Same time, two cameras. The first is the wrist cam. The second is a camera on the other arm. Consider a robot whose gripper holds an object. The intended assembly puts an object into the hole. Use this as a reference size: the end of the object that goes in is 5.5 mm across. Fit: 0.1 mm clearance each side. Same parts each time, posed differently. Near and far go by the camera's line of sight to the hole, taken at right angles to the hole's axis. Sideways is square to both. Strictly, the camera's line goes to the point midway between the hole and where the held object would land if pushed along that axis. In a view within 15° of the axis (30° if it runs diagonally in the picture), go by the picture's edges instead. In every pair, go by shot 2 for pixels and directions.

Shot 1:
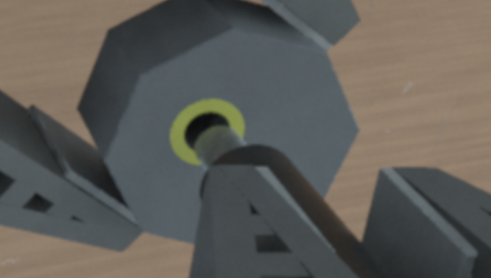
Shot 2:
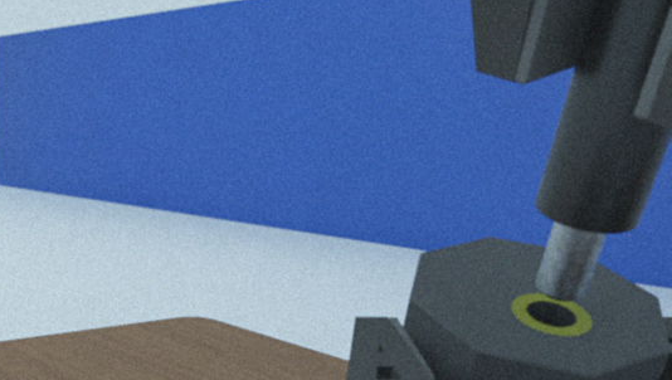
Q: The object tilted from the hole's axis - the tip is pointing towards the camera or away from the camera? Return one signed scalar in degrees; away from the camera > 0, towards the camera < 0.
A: 0
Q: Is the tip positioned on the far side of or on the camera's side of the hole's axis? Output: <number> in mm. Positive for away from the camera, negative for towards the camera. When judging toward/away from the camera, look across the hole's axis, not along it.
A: 0.0
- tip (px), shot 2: (558, 292)

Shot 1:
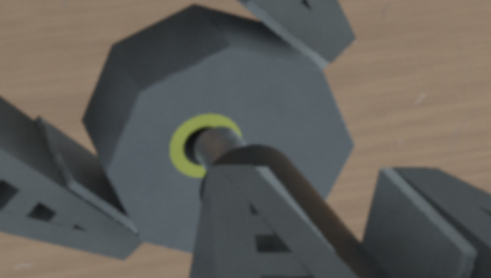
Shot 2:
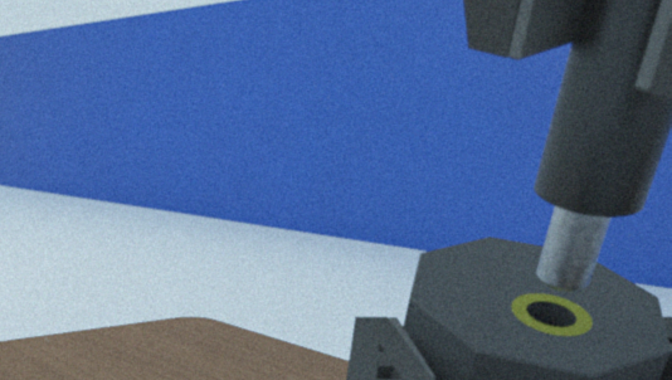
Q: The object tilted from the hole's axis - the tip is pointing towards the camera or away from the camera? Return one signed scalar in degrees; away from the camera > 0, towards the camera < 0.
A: 0
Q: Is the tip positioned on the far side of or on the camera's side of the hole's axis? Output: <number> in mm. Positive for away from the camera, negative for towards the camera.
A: -3.8
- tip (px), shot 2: (560, 282)

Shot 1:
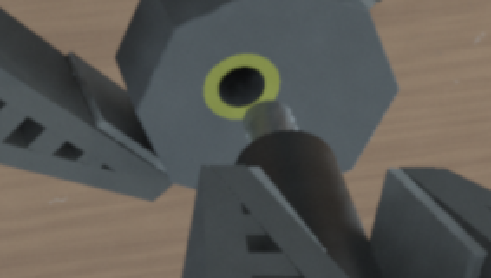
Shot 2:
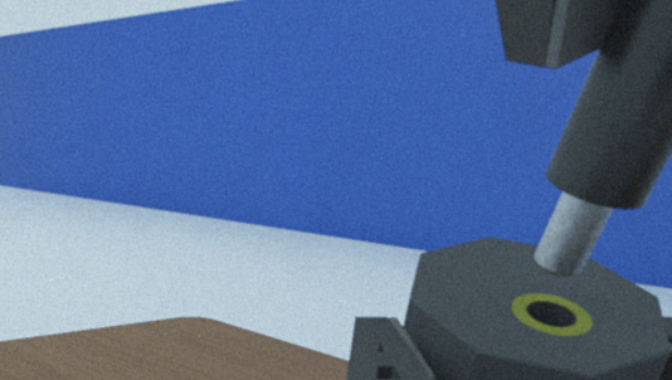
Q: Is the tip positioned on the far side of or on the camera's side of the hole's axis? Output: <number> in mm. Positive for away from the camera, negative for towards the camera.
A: 1.6
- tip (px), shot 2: (555, 268)

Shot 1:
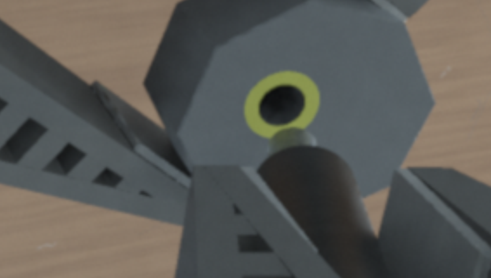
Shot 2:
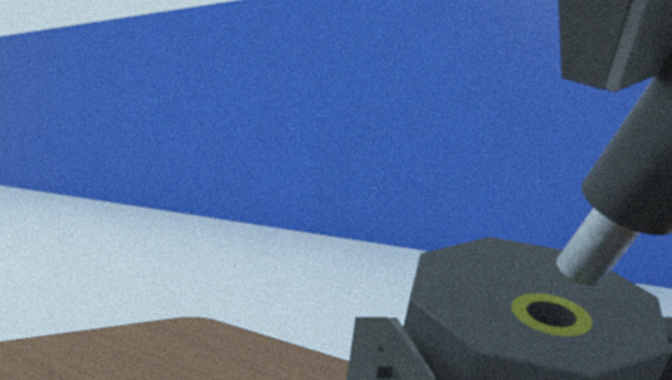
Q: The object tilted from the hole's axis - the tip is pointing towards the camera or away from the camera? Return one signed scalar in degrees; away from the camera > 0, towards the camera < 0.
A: 5
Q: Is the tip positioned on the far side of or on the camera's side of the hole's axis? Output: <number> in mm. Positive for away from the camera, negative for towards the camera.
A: 2.9
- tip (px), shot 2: (576, 274)

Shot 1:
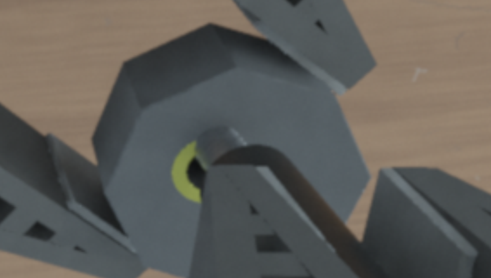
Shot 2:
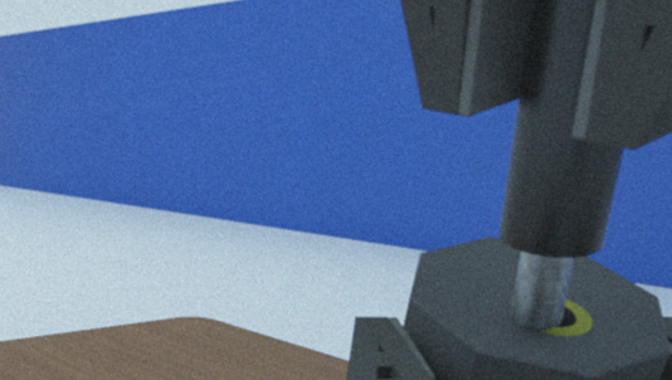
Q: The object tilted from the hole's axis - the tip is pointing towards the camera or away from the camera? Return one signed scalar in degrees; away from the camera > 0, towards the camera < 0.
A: -3
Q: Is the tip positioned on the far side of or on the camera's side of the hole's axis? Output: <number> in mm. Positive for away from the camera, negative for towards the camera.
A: -3.6
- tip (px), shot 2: (534, 322)
